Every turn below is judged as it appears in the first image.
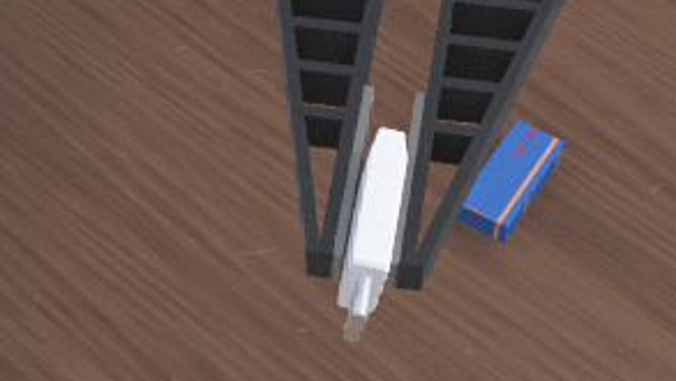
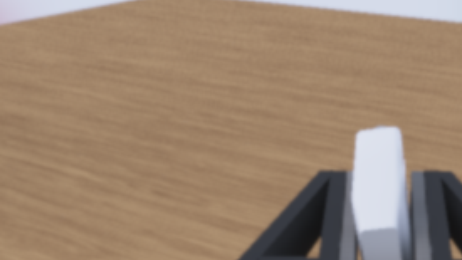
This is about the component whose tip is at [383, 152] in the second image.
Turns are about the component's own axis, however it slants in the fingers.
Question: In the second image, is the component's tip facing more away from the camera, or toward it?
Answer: Away
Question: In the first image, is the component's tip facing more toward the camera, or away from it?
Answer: Toward
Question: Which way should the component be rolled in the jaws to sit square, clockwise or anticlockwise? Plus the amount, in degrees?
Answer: 8 degrees anticlockwise
